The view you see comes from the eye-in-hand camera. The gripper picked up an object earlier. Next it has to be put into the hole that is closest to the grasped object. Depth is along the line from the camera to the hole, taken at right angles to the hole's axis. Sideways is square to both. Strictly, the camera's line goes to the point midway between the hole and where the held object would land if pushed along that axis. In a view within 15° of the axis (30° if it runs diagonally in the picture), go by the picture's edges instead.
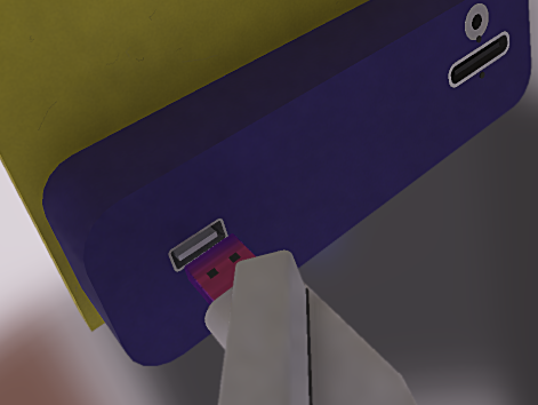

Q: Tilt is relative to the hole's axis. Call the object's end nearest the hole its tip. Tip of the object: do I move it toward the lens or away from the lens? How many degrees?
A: Away from the lens, 9.1°
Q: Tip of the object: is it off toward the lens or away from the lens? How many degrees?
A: Toward the lens, 9.1°
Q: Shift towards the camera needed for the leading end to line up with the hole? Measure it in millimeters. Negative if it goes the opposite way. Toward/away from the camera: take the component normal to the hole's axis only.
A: -1.0
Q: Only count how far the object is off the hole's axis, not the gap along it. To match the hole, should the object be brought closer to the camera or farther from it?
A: Farther
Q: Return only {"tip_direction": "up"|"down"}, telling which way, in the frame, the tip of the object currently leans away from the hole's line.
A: {"tip_direction": "up"}
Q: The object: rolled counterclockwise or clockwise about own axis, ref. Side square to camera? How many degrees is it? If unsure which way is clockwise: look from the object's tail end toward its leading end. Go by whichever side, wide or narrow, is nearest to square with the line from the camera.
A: 15.8° clockwise
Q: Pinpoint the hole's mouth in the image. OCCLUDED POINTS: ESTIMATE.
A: (198, 244)
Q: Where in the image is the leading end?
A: (210, 255)
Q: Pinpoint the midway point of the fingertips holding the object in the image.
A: (292, 323)
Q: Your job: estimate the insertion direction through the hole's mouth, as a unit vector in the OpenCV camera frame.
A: [-0.60, -0.24, 0.76]
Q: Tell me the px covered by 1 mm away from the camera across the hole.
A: 3.5
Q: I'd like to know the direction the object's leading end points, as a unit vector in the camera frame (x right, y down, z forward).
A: [-0.63, -0.39, 0.68]
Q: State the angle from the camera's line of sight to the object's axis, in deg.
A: 51.8
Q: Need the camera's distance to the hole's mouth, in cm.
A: 13.8 cm
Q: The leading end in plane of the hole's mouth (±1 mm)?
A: No
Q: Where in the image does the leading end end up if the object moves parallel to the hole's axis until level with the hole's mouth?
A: (196, 242)
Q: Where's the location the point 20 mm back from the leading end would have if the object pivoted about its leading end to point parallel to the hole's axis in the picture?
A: (266, 306)
